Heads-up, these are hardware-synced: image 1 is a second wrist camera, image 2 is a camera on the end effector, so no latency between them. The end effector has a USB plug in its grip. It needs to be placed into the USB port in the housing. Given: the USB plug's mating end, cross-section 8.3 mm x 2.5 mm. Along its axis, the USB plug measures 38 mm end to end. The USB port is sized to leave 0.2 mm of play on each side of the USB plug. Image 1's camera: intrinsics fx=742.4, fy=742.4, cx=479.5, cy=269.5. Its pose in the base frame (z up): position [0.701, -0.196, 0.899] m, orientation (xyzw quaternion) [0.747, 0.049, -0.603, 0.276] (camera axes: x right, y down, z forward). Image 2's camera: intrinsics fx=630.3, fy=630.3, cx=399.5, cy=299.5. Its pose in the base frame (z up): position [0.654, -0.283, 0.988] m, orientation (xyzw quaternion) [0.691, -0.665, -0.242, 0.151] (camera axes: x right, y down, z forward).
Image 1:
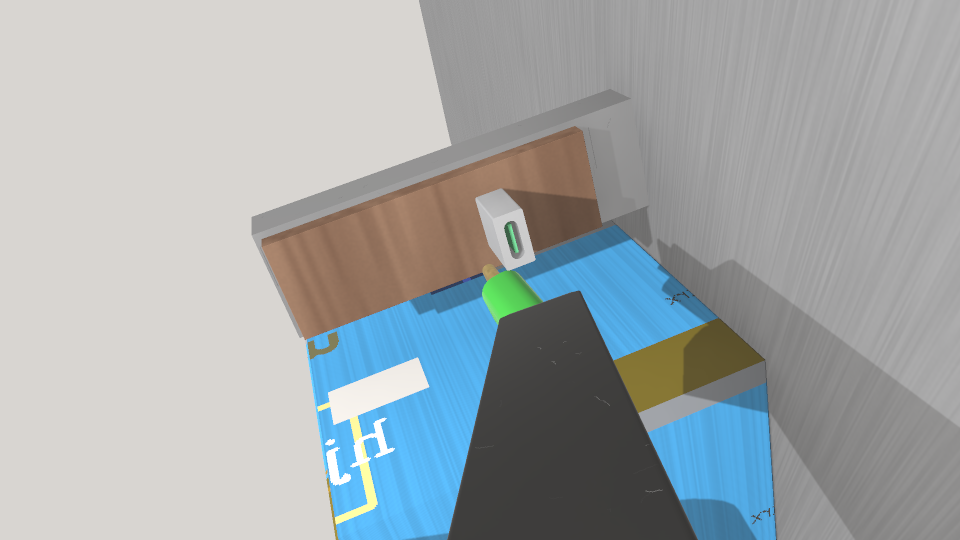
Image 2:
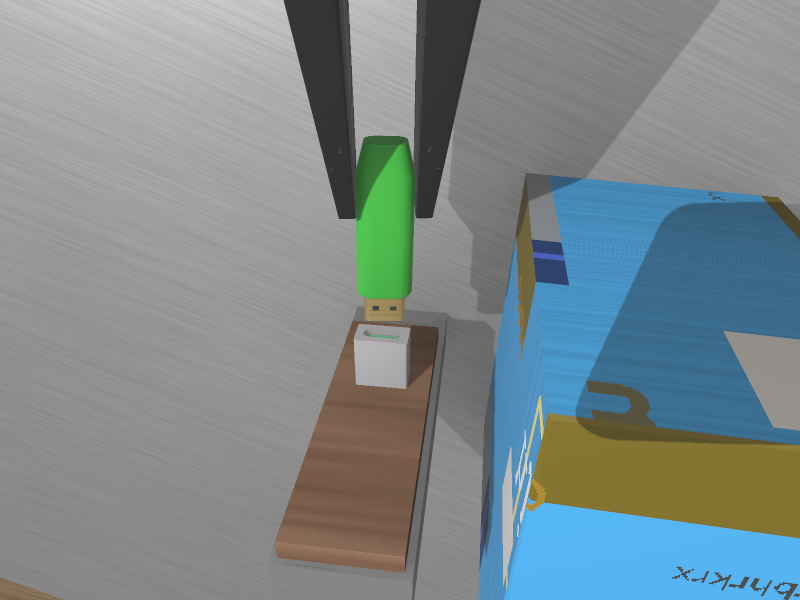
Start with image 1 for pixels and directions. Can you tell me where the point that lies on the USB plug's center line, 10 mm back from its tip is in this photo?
[512, 304]

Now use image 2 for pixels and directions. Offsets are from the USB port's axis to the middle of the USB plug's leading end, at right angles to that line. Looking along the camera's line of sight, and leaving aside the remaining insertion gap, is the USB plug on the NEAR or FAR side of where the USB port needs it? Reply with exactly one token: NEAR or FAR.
NEAR

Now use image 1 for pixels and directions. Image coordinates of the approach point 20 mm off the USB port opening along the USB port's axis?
[549, 282]

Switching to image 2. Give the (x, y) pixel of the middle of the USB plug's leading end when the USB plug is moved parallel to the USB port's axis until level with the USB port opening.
[384, 355]

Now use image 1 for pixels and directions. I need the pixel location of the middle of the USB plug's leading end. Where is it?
[494, 281]

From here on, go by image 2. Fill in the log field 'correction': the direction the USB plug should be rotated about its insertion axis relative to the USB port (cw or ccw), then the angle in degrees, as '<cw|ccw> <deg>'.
cw 9

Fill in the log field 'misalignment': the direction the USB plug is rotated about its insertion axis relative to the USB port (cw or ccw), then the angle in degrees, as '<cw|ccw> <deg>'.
ccw 9

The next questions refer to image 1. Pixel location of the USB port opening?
[514, 240]

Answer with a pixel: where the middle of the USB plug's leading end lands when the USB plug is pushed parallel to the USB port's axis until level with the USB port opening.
[480, 261]

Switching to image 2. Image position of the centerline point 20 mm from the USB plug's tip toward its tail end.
[385, 231]

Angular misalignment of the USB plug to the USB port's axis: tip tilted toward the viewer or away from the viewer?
Toward

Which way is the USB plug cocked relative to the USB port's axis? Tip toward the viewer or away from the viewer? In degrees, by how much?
2° toward

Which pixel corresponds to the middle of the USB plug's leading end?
[384, 319]

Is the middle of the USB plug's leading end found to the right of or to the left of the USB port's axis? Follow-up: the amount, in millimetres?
0.5 mm right

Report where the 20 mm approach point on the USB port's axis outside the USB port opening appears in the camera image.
[380, 256]

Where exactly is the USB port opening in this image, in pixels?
[382, 333]
